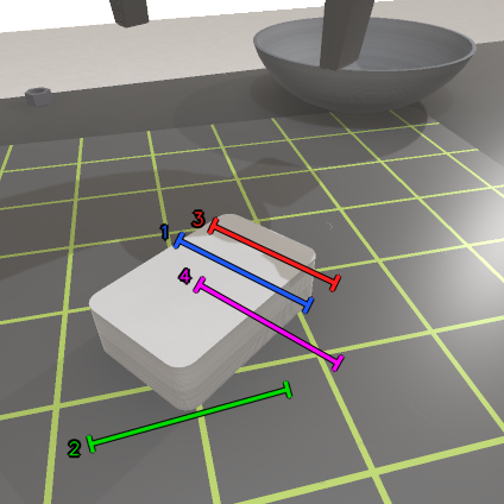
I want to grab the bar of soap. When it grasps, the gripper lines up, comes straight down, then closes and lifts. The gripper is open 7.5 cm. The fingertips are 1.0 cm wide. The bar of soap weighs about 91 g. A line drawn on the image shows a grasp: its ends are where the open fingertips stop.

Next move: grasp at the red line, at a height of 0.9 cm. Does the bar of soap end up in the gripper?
No
